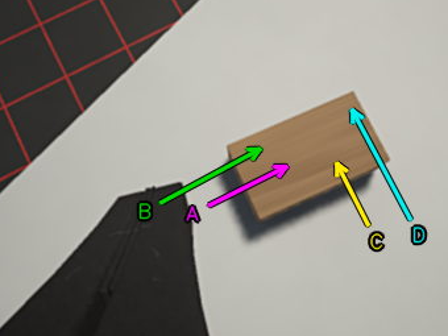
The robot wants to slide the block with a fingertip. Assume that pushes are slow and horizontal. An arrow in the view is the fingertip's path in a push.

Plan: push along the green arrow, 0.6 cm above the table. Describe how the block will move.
It slides, and turns clockwise by about 10° (seen from above).
